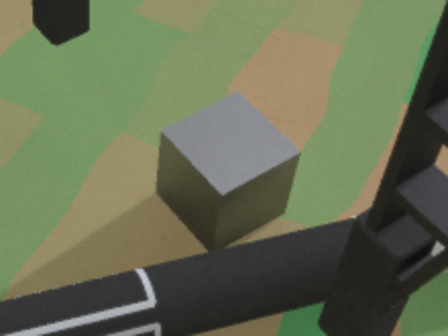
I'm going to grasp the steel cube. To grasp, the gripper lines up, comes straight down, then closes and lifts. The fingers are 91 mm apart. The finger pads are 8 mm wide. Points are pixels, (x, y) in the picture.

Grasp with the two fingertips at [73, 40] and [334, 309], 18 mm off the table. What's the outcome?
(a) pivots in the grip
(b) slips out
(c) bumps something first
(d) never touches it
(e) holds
e
